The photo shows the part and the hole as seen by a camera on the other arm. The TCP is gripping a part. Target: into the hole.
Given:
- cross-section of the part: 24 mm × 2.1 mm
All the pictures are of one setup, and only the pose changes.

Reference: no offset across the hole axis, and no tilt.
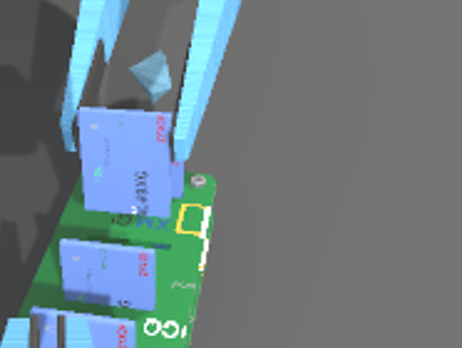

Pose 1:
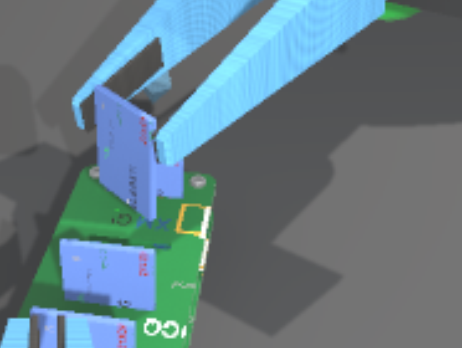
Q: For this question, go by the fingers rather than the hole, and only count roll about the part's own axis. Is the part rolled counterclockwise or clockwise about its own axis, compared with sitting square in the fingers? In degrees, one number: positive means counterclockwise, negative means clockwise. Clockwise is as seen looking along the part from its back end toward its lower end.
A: -13

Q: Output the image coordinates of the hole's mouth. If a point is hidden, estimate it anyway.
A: (128, 242)

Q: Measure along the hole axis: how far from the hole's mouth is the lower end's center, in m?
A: 0.011 m

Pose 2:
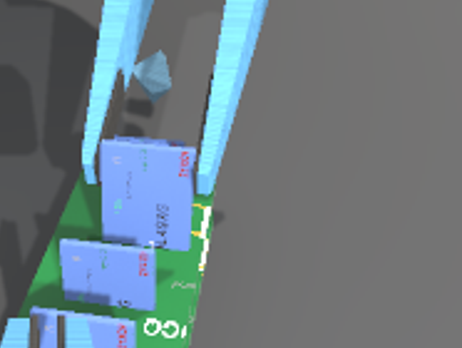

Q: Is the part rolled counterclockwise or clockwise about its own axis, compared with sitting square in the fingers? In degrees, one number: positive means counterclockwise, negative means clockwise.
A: 0

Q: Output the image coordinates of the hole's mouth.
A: (128, 242)

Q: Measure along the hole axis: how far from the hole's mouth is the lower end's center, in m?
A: 0.005 m

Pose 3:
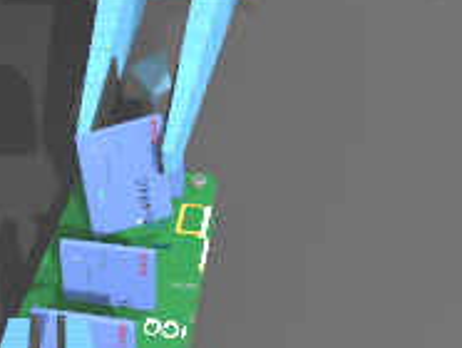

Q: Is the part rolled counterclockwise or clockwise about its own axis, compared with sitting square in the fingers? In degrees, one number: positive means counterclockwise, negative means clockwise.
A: 30

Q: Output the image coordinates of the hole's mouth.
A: (128, 242)

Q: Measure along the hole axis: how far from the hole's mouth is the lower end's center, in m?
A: 0.004 m

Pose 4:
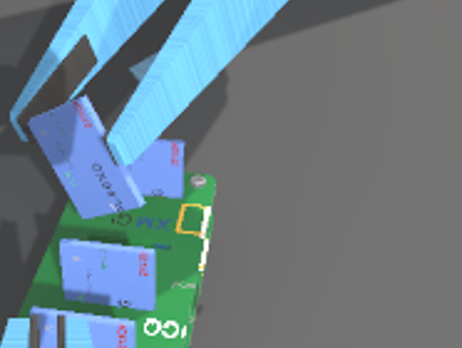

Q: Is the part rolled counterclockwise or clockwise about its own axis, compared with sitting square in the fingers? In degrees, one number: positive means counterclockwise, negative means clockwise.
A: 0

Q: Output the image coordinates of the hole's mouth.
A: (128, 242)

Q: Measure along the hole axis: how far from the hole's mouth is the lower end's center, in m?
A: 0.015 m

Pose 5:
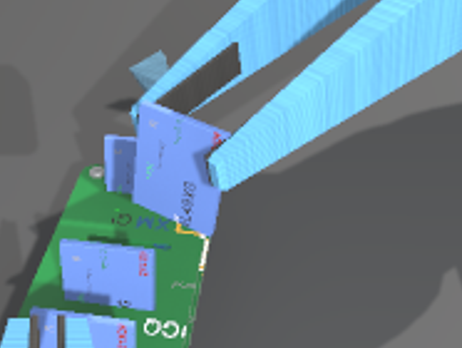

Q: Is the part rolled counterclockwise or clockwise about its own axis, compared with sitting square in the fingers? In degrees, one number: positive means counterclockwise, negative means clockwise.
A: 18

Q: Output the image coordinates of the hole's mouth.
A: (128, 242)

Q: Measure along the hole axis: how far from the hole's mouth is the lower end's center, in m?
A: 0.015 m

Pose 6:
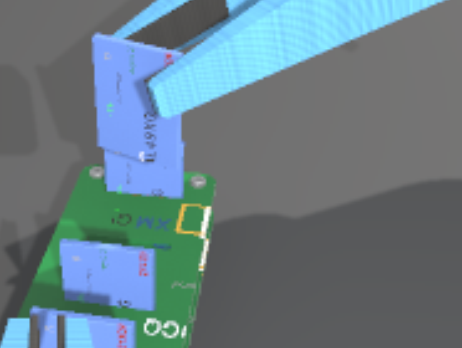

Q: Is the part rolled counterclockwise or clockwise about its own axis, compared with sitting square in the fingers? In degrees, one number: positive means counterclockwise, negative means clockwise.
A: 29

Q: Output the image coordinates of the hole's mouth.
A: (128, 242)

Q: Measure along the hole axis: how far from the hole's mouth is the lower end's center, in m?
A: 0.029 m

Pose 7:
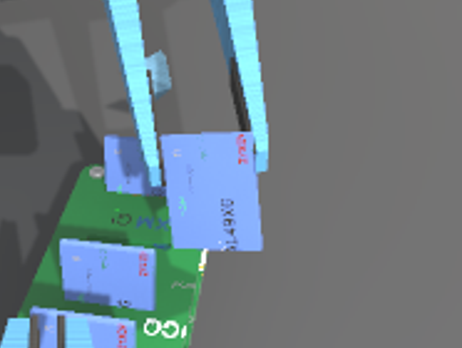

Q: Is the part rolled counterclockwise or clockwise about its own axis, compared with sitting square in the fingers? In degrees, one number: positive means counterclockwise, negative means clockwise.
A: -23

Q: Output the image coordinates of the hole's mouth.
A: (128, 242)

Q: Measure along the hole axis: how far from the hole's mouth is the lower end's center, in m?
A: 0.006 m
